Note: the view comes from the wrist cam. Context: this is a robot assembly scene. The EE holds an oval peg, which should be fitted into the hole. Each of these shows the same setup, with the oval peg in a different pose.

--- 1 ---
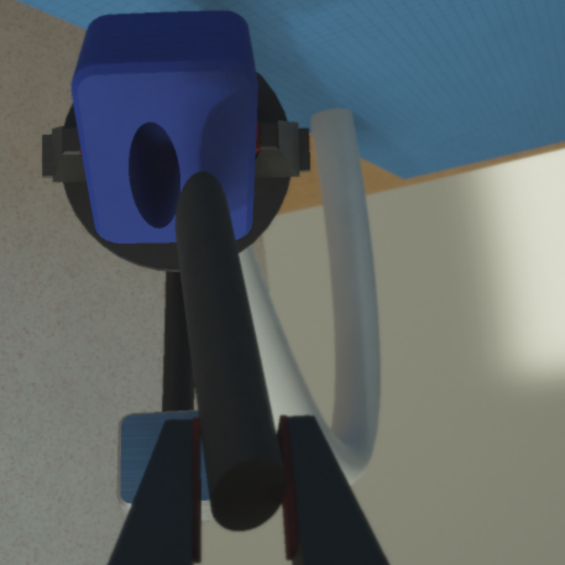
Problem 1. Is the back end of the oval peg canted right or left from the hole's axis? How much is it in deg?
6° right
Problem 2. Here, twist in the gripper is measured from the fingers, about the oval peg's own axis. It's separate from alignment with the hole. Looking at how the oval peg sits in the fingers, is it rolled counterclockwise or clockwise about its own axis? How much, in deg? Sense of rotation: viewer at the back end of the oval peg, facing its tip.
0°
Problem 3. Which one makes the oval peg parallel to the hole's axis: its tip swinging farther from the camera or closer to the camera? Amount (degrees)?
0°
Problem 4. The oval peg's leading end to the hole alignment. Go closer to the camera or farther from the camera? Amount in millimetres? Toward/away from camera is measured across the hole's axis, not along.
0 mm
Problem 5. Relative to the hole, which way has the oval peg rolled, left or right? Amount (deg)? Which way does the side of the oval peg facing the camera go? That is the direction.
0°
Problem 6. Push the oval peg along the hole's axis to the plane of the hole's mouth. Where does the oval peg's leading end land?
x=201, y=178

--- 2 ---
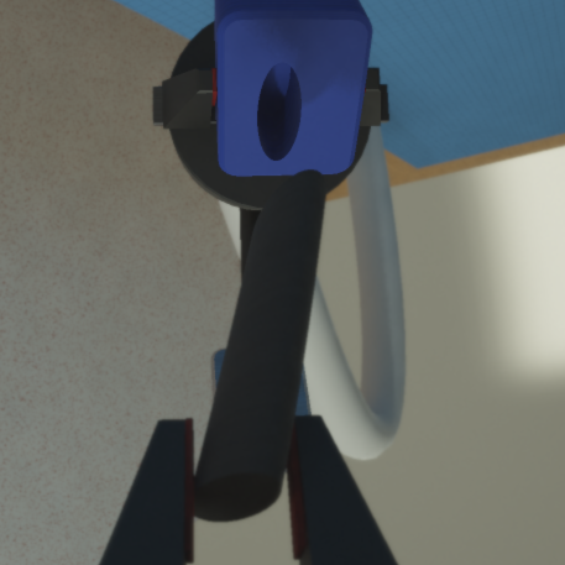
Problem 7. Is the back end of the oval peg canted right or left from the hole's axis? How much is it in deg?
14° left
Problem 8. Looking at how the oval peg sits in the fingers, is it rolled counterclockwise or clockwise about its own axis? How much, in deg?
16° clockwise
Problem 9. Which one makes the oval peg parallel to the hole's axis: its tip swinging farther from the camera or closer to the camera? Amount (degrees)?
1° farther
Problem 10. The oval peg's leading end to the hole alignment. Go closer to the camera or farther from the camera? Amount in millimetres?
6 mm farther
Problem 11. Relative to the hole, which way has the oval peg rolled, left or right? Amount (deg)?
17° right
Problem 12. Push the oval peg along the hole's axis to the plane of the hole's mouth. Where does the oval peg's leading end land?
x=266, y=98

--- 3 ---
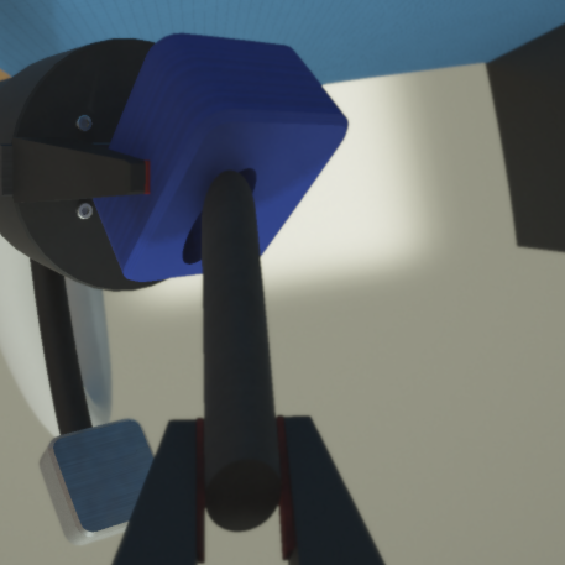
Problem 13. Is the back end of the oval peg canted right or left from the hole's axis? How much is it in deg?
18° left
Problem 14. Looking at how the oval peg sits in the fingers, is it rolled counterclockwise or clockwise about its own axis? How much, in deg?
0°
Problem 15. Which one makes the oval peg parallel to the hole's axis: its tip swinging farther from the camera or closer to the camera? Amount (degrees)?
19° closer
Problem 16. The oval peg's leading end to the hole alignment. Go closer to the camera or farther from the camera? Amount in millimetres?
2 mm farther
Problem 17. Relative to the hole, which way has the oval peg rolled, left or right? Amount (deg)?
23° left
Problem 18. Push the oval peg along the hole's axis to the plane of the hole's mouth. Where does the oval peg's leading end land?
x=221, y=213

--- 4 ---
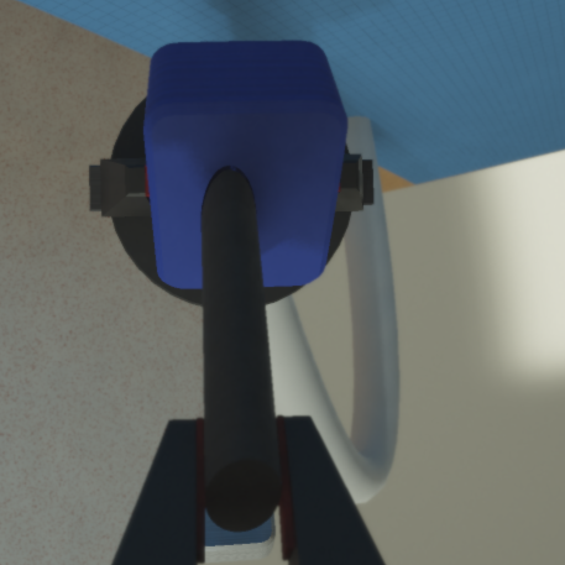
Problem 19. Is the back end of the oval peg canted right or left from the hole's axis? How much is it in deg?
0°
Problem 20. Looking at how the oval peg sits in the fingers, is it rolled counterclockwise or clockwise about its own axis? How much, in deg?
0°
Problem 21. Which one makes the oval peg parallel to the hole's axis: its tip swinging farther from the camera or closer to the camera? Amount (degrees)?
0°
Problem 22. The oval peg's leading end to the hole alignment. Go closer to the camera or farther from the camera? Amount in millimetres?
0 mm
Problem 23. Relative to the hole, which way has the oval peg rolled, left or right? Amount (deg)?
0°
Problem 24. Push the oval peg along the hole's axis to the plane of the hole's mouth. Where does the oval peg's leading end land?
x=228, y=223

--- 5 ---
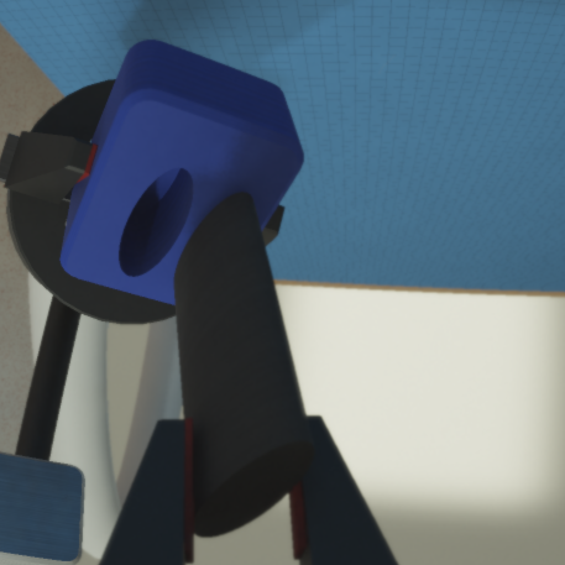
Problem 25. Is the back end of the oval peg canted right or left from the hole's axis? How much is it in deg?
2° right
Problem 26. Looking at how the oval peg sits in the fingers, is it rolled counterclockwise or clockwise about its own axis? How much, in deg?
27° clockwise
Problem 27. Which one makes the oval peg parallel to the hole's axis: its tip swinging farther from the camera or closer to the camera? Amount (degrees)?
2° closer
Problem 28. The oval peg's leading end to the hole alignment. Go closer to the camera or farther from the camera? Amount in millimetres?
6 mm closer
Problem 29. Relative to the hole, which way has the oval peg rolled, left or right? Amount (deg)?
2° right
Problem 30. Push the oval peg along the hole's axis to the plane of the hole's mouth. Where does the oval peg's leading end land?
x=211, y=242

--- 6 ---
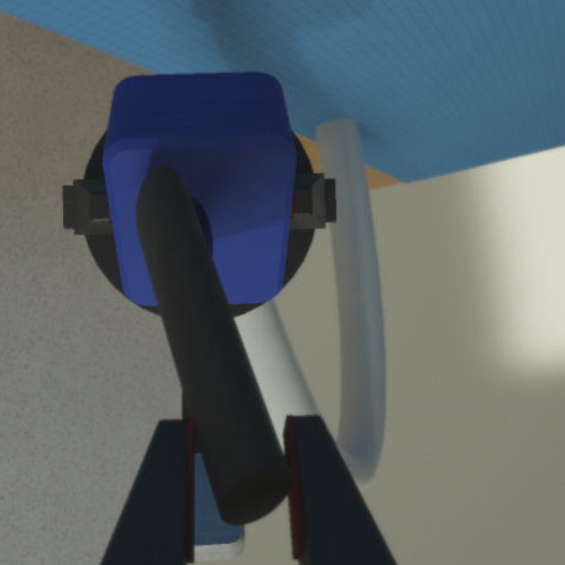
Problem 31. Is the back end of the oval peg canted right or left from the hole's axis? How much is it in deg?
15° right
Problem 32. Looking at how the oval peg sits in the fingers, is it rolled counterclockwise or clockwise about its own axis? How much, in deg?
1° clockwise
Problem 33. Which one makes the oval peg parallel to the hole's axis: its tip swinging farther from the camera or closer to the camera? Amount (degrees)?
4° farther
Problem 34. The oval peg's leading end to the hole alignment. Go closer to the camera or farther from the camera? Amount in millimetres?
15 mm farther
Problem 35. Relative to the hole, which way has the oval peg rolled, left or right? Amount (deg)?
0°
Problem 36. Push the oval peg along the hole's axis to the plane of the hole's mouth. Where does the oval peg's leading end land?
x=164, y=203

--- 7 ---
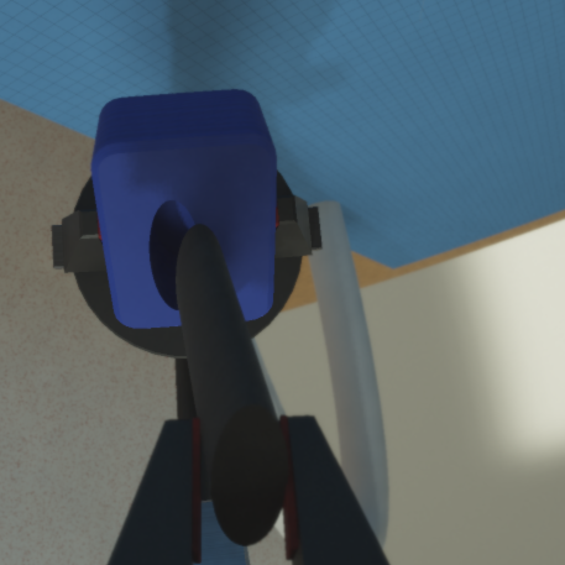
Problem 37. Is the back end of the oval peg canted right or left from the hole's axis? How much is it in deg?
4° right
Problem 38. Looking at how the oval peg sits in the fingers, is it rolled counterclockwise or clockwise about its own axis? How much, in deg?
1° counterclockwise
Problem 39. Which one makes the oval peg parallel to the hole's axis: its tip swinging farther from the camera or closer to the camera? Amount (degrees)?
10° closer
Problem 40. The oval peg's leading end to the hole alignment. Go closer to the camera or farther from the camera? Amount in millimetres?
5 mm closer
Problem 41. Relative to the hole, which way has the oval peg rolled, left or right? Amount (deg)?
1° right
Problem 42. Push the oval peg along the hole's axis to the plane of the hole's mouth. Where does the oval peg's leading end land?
x=200, y=271

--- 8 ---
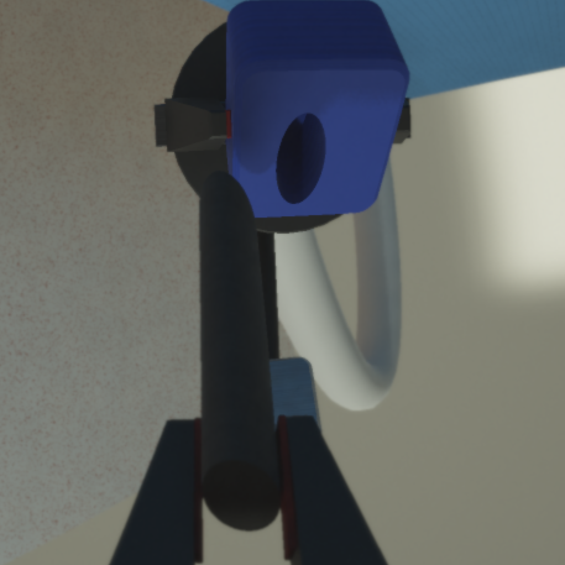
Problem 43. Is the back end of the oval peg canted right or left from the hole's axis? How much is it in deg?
0°
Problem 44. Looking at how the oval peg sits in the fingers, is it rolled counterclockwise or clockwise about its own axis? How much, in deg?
8° counterclockwise
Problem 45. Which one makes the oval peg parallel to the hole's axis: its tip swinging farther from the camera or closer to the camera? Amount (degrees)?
8° closer
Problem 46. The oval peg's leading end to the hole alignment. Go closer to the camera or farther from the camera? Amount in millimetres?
8 mm farther
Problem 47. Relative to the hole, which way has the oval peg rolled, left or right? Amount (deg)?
8° left
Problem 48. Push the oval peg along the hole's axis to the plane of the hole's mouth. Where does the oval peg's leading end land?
x=222, y=151
